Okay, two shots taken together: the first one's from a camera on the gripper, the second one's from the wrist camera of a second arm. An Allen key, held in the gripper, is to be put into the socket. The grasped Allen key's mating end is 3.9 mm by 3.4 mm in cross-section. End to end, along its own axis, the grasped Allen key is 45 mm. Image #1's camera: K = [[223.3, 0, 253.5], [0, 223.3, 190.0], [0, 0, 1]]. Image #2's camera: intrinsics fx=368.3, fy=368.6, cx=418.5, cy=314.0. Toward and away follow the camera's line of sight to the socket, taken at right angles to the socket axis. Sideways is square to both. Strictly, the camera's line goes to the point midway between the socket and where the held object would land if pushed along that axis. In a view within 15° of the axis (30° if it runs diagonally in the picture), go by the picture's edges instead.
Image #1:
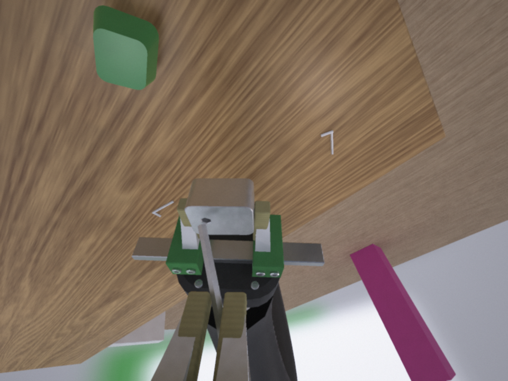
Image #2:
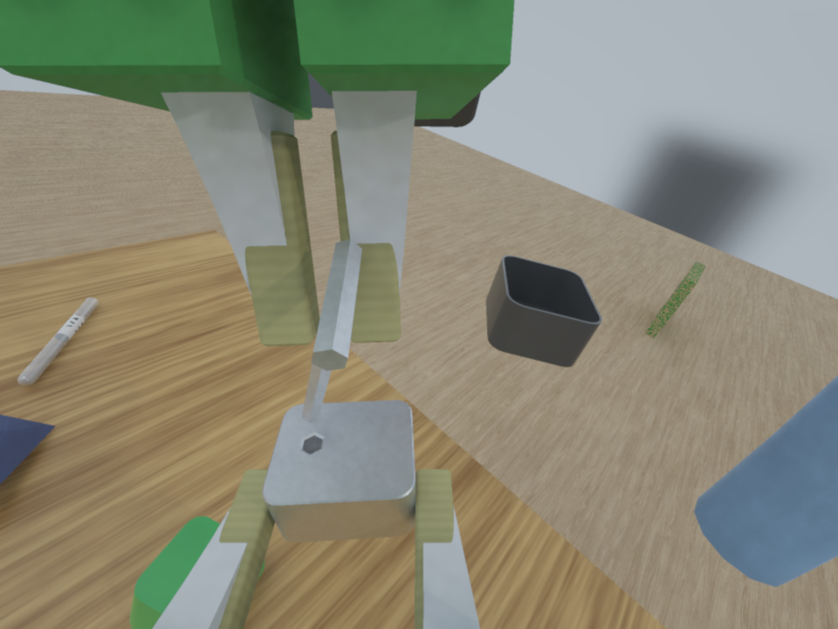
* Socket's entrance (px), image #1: [205, 221]
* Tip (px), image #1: [202, 225]
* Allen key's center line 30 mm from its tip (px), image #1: [216, 301]
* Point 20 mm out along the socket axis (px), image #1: [197, 265]
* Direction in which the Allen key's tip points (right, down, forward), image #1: [-0.28, -0.84, 0.46]
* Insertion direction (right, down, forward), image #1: [0.02, -0.76, 0.64]
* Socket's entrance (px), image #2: [312, 443]
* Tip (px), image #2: [310, 414]
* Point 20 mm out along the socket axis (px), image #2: [292, 375]
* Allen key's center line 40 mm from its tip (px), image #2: [341, 280]
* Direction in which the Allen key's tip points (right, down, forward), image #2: [-0.31, 0.64, 0.70]
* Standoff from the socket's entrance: 4.5 mm
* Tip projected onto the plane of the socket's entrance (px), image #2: [314, 428]
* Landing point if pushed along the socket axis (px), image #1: [203, 216]
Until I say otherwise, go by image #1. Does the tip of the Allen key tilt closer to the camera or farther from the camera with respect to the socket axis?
Closer
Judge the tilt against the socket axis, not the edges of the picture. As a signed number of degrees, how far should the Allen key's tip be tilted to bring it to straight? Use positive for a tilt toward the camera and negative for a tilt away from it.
-6°
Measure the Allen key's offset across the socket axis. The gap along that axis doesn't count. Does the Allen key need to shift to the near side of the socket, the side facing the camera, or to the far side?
far
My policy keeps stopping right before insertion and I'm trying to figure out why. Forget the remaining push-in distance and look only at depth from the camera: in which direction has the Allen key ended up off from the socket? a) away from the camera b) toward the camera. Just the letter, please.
b
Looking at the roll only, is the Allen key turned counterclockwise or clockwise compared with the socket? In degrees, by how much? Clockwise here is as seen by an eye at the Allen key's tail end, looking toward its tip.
0°
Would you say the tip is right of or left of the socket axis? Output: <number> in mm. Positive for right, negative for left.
-1.3
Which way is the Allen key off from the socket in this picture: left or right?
left
